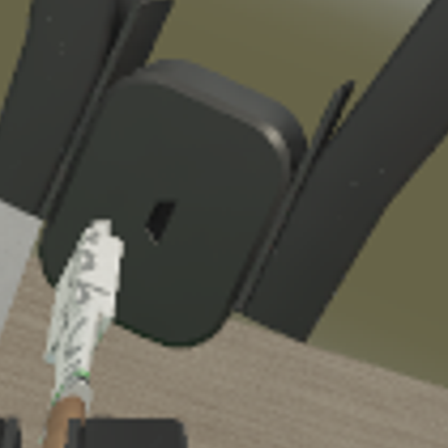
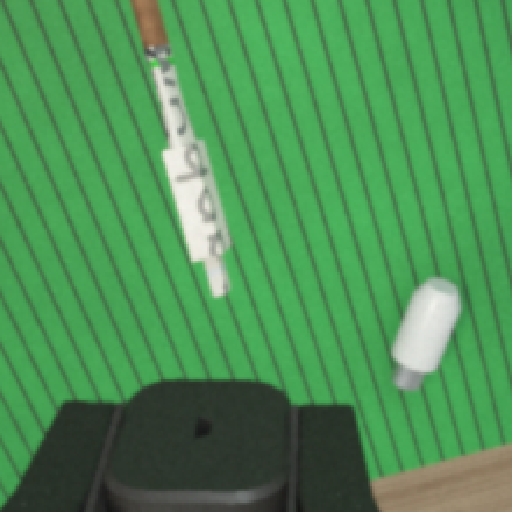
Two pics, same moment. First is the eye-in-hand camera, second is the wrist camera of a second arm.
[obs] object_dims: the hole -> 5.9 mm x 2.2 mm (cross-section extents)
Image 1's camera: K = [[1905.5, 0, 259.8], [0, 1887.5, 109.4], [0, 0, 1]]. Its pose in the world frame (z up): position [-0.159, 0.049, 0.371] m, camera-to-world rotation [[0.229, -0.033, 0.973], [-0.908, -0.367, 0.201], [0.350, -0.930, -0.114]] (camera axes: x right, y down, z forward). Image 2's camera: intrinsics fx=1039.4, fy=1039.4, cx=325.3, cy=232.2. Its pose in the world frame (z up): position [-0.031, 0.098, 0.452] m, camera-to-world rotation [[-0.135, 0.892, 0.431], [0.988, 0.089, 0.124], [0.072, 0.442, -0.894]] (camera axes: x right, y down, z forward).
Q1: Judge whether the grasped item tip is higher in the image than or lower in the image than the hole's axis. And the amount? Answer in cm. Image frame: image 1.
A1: 0.26 cm higher
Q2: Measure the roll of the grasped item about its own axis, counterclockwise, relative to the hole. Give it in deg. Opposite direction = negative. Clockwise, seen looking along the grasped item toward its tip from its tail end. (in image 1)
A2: -3
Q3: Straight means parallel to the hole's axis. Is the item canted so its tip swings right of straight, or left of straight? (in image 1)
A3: Left
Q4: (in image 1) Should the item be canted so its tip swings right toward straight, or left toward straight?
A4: Right
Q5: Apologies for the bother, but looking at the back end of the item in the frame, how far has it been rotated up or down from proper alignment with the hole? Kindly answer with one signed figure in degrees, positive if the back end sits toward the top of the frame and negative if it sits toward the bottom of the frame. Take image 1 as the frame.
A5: -18°
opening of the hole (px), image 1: (158, 219)
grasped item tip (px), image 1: (94, 235)
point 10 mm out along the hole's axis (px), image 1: (141, 235)
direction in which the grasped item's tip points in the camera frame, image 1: [0.00, -0.45, 0.89]
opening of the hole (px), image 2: (203, 427)
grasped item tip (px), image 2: (223, 292)
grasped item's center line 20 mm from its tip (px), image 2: (184, 150)
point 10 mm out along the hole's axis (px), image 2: (201, 367)
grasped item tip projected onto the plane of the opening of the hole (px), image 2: (226, 432)
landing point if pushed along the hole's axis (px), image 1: (138, 197)
